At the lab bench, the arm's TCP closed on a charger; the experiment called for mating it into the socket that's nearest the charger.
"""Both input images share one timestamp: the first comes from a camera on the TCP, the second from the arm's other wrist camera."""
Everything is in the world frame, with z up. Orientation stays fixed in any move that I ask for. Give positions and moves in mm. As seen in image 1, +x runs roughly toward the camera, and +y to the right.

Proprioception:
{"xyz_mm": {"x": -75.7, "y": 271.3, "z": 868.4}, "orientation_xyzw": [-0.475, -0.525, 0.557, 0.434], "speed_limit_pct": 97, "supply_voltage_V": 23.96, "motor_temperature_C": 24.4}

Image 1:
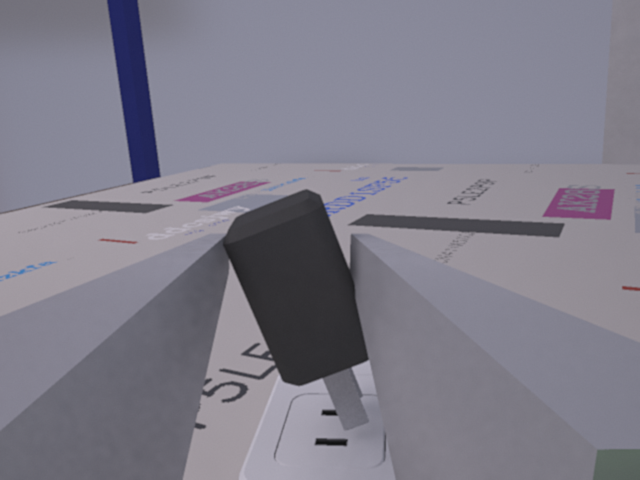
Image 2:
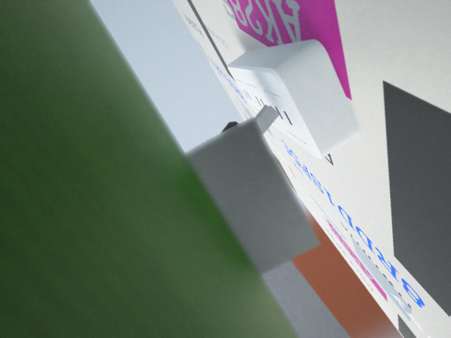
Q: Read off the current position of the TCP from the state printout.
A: {"x": -75.7, "y": 271.3, "z": 868.4}
